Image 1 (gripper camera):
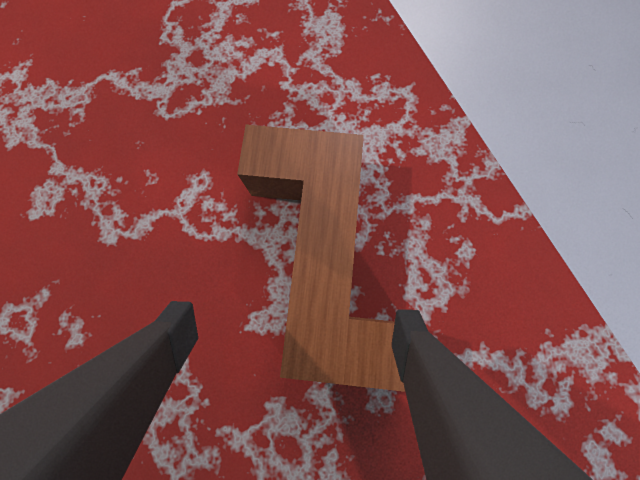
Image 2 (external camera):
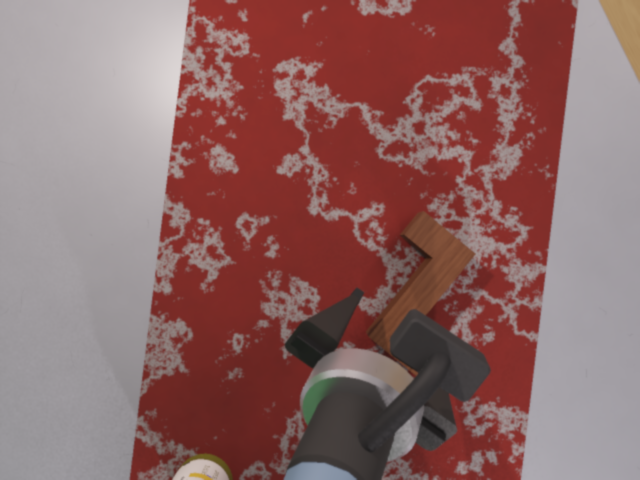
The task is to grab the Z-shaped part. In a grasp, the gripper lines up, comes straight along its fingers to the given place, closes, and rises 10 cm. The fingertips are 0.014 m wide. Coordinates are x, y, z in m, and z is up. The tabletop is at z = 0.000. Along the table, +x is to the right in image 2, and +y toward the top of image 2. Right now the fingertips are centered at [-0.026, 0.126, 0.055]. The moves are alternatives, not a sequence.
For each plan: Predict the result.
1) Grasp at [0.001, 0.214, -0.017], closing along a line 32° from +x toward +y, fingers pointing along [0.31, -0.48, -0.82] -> A finger hits the table on the way in.
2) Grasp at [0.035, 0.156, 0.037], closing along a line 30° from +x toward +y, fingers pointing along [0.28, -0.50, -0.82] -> The fingers miss it, and close on air.
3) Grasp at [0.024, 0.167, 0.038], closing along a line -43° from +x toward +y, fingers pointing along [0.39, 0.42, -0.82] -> The fingers miss it, and close on air.
